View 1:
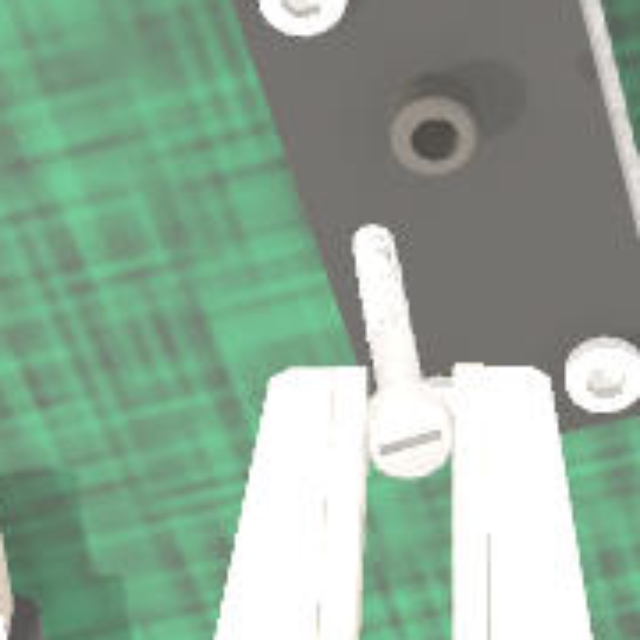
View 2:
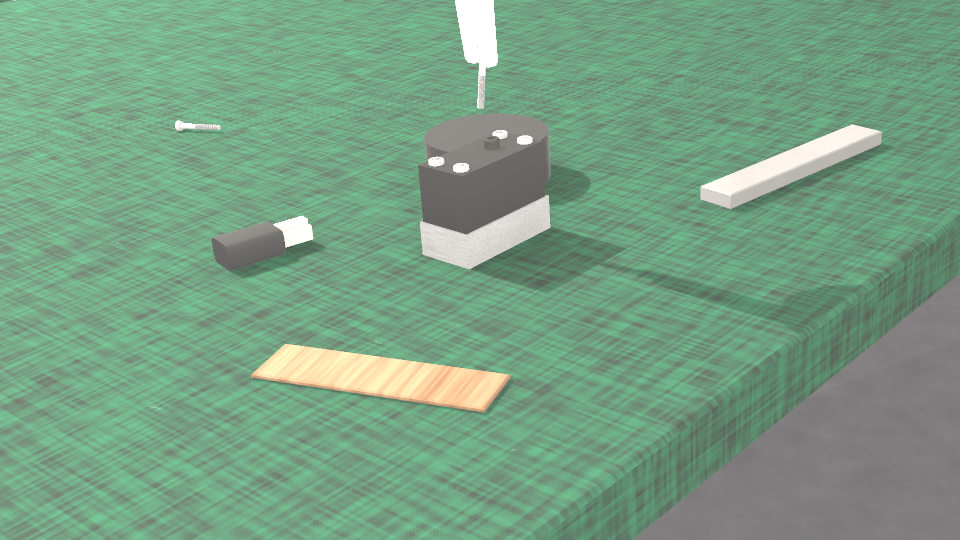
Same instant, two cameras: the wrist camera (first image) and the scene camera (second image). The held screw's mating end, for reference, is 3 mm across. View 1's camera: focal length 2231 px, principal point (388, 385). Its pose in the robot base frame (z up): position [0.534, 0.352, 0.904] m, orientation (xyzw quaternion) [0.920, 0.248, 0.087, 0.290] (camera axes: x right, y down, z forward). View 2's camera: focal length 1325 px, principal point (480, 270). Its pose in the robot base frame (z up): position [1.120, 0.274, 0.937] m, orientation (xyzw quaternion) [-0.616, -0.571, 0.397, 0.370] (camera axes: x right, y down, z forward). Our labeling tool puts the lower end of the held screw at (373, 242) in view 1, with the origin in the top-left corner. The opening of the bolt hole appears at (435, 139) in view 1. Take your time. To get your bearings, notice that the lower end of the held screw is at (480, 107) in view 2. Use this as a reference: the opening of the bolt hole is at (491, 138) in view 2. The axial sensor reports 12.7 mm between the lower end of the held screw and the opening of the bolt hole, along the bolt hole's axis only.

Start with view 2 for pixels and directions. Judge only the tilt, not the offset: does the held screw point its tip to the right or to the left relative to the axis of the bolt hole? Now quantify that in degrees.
6 degrees left

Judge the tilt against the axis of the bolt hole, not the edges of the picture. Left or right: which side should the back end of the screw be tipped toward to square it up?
Left

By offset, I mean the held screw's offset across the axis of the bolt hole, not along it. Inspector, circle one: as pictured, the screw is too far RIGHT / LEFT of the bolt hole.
Left

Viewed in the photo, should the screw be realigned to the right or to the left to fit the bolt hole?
Right

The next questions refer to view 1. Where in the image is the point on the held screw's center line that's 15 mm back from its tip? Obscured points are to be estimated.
(392, 345)

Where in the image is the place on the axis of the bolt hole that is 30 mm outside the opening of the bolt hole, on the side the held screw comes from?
(451, 364)

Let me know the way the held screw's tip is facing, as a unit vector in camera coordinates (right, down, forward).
[-0.09, -0.51, 0.86]

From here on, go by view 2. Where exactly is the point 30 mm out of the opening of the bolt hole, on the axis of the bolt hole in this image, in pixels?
(486, 69)

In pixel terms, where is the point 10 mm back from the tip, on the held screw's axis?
(481, 85)

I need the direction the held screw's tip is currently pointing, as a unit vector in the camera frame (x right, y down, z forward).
[-0.04, 0.90, 0.43]

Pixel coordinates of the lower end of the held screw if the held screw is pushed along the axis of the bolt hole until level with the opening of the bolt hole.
(482, 136)

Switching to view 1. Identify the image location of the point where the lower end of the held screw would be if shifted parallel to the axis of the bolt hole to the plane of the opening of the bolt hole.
(371, 154)

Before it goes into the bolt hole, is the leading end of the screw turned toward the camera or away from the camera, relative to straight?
away

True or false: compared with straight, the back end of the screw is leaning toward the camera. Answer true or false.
true
